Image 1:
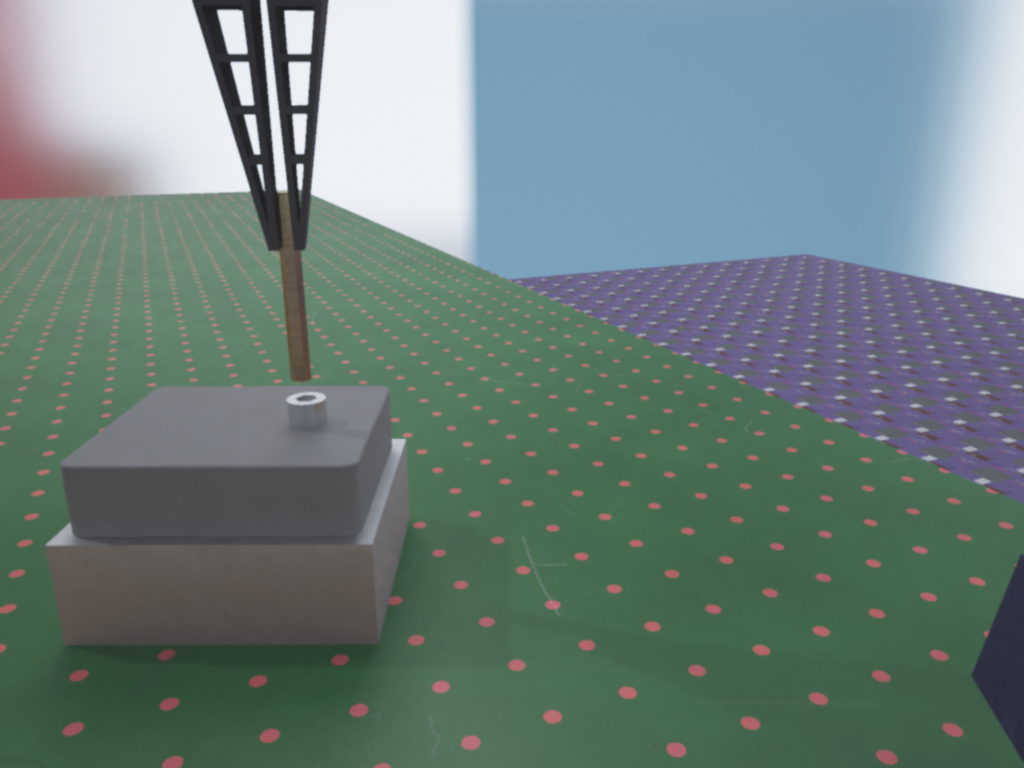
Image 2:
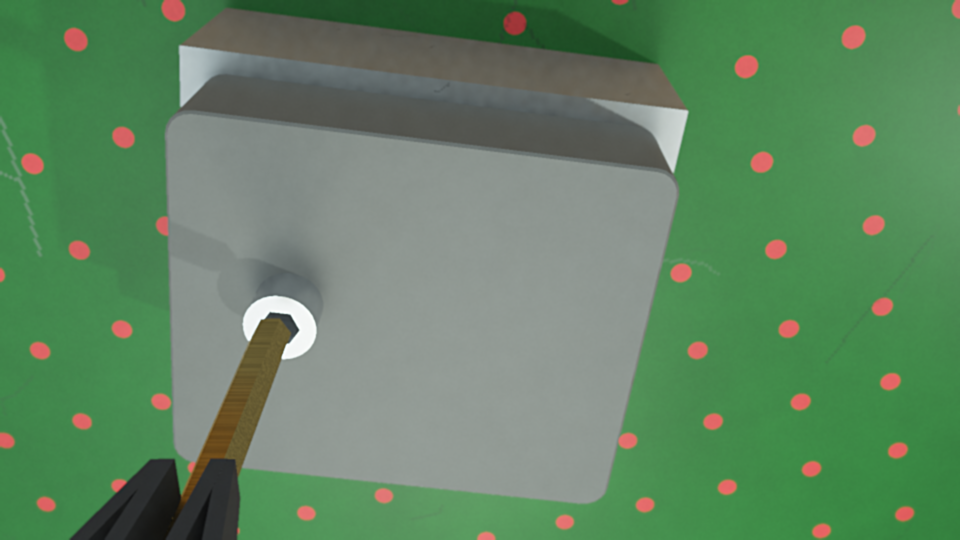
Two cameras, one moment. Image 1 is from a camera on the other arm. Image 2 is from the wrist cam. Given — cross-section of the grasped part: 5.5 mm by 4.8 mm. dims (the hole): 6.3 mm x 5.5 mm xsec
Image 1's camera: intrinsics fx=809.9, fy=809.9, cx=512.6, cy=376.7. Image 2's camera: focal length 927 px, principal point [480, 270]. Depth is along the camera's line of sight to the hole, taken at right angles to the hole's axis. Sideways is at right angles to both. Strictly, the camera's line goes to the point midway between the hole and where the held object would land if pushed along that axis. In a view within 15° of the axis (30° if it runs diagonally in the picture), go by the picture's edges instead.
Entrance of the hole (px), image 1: [306, 398]
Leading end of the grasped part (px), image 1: [301, 380]
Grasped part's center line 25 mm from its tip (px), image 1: [293, 291]
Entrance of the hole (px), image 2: [279, 328]
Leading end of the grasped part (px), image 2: [272, 332]
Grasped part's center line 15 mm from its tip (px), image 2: [248, 391]
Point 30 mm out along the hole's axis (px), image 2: [230, 454]
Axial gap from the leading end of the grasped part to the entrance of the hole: 6.4 mm
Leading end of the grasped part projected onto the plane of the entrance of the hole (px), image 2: [281, 310]
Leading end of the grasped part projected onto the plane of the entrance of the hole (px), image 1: [303, 402]
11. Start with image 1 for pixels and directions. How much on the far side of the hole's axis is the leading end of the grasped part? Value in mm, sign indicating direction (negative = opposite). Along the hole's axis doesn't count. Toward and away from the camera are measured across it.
-3.0
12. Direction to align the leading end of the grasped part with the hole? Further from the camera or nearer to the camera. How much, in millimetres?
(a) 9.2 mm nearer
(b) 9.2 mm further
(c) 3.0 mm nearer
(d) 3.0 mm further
d
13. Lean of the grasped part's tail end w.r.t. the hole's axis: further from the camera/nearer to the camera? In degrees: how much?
0.3 degrees nearer
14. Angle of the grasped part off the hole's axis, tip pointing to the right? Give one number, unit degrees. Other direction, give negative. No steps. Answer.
+0.1
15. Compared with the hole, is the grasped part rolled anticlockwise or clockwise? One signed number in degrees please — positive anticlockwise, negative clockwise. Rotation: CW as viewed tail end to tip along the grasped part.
+7.4
